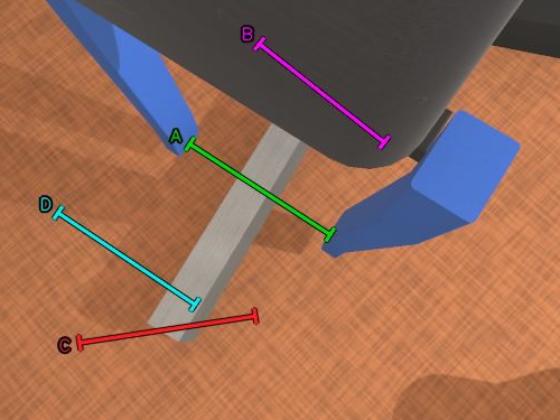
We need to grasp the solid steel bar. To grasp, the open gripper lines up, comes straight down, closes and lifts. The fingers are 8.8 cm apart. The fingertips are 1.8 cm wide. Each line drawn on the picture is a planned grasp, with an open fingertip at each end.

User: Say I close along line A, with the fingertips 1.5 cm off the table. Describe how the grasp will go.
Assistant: It's held firmly, and lifts cleanly.
